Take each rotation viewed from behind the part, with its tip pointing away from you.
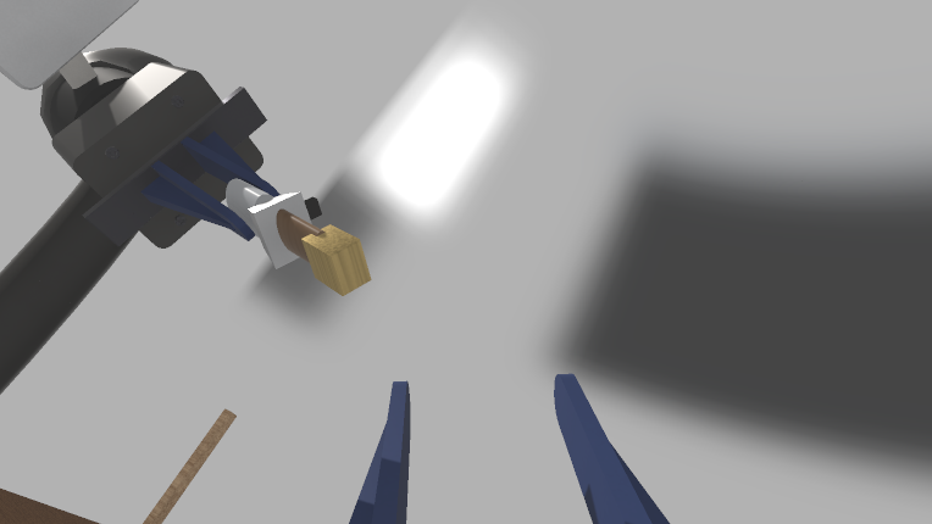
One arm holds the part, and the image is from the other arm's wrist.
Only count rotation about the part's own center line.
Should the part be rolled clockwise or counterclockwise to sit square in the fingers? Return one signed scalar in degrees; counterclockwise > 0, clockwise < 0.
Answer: -18
